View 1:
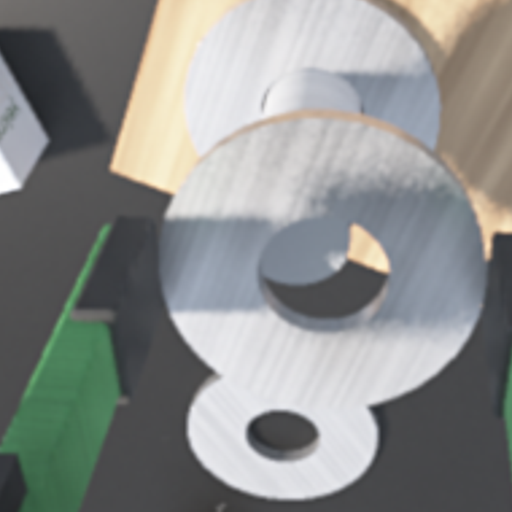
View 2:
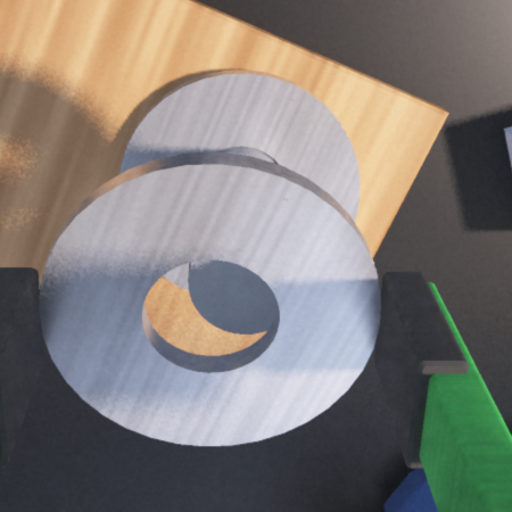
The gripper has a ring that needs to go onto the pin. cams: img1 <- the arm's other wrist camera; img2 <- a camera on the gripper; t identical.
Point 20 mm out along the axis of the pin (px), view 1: [280, 316]
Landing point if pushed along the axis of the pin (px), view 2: [211, 281]
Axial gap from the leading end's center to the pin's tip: 7 mm

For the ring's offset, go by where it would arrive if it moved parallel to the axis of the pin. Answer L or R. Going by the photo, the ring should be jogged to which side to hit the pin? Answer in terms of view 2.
R

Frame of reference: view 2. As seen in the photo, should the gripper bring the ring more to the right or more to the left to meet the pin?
It should bring it more to the right.
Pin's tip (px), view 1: [293, 237]

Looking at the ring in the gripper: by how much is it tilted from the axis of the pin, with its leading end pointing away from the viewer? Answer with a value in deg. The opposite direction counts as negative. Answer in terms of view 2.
-7.5
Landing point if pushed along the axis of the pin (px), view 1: [327, 239]
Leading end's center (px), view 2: [211, 302]

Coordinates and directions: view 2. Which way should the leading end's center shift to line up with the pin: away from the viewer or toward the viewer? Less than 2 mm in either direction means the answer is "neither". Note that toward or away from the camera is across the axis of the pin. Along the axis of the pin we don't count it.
neither

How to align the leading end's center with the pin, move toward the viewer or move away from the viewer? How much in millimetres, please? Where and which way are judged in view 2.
0 mm

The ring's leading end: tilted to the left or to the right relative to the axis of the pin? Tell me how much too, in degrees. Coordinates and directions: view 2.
Right, 0.8 degrees
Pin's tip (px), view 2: [247, 282]
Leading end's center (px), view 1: [324, 264]

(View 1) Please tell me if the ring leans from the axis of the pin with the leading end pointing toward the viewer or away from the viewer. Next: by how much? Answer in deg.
Away, 7.5 degrees
